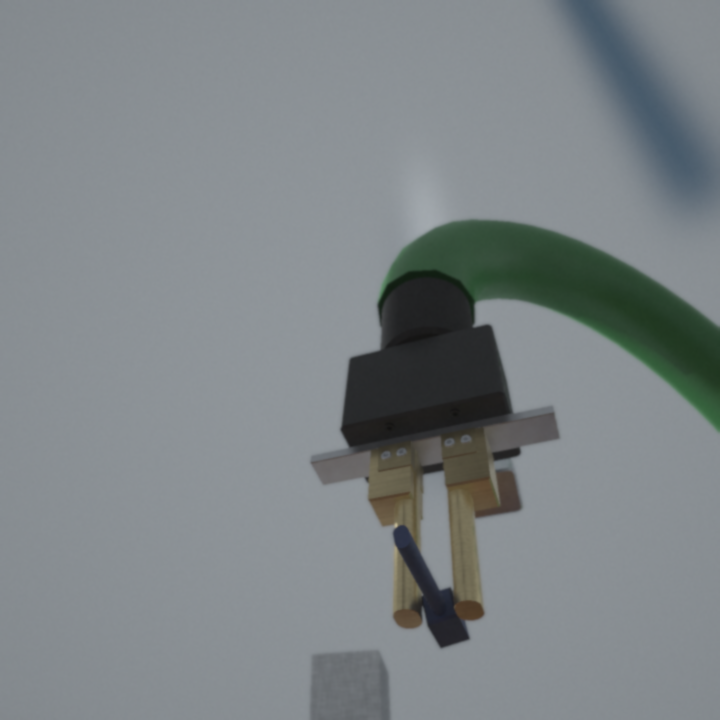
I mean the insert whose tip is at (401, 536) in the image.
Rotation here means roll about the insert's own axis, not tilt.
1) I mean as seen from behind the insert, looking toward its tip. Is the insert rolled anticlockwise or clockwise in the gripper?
clockwise
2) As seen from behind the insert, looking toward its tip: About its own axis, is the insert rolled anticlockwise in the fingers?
no
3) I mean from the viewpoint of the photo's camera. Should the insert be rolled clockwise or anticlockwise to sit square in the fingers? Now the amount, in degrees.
clockwise, 10°
